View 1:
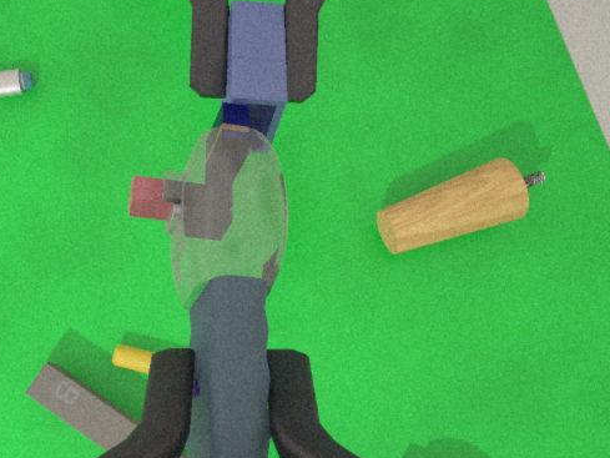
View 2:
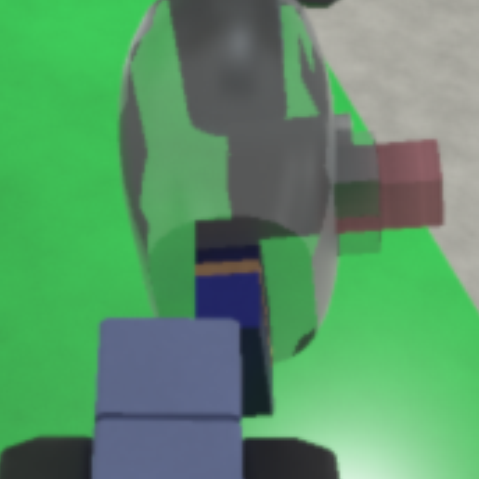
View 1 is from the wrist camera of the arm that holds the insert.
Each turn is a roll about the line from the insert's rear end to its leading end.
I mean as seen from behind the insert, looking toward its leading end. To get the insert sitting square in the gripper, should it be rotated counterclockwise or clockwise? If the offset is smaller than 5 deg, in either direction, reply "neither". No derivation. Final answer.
Counterclockwise
